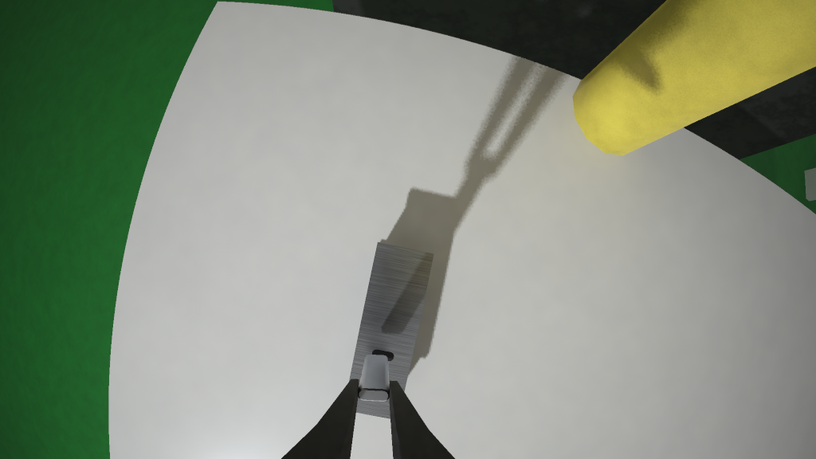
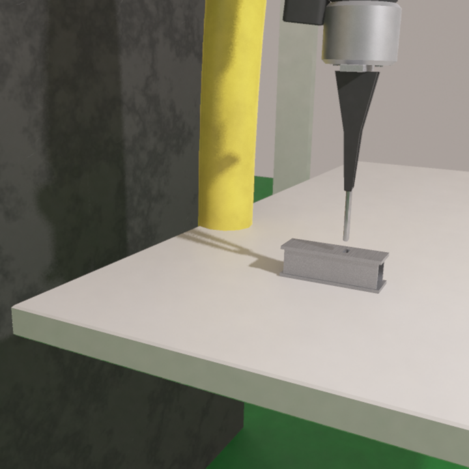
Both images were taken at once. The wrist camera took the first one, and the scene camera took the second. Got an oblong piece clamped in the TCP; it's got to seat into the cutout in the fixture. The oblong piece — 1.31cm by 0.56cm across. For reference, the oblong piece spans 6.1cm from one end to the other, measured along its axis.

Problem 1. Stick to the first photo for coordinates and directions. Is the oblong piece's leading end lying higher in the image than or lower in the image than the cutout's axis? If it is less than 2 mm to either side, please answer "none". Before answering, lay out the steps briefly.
Leading end at (376, 359), cutout at (383, 355)
Gap along the axis ≈ 13.0 mm
Pushed straight in, it lands at (376, 353)
Its miss has a component of 1.4 px toward the top of the picture
Scale that way ≈ 1.6 px/mm
Offset = 1.4 / 1.6 = 0.9 mm
Answer: none
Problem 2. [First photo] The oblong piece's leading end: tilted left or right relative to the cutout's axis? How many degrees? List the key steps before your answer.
Leading end at (376, 359)
50 mm back along its center line: (374, 387)
If it were straight, that would be at (375, 387)
The difference has a component of 1.0 px left
At about 2.32 px/mm, that's 1.0 / 2.32 = 0.4 mm
Its tail end leans asin(0.4 / 50) = 0° that way
Answer: 0°
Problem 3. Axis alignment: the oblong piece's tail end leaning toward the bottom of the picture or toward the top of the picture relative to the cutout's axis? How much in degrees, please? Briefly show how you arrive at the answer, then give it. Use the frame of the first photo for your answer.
Leading end at (376, 359)
50 mm back along its center line: (374, 387)
If it were straight, that would be at (375, 387)
The difference has a component of 0.6 px toward the top of the picture
At about 2.14 px/mm, that's 0.6 / 2.14 = 0.3 mm
Its tail end leans asin(0.3 / 50) = 0° that way
Answer: 0°
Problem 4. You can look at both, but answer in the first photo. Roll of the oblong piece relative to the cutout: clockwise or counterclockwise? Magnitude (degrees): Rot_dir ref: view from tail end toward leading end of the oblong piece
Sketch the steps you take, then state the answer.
Across its leading end, its midline runs from (366, 358) to (386, 359)
Matched to the cutout, that would run from (366, 357) to (386, 361)
So it's rolled about 9° counterclockwise
Answer: counterclockwise, 9°
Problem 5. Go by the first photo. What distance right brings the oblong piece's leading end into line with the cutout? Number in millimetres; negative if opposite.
3.7
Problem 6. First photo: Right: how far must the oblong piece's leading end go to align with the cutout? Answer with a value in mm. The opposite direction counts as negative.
3.7
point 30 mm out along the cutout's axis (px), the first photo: (383, 368)
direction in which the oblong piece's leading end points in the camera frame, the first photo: [-0.06, 0.10, 0.99]
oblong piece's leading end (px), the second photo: (346, 239)
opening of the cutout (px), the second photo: (346, 251)
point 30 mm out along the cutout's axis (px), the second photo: (348, 222)
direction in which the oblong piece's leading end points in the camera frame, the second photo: [-0.01, 0.96, 0.28]
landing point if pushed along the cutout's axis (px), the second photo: (345, 251)
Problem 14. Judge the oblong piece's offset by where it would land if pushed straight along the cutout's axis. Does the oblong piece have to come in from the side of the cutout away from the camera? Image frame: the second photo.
No
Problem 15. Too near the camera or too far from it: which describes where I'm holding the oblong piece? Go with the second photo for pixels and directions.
Too near the camera.
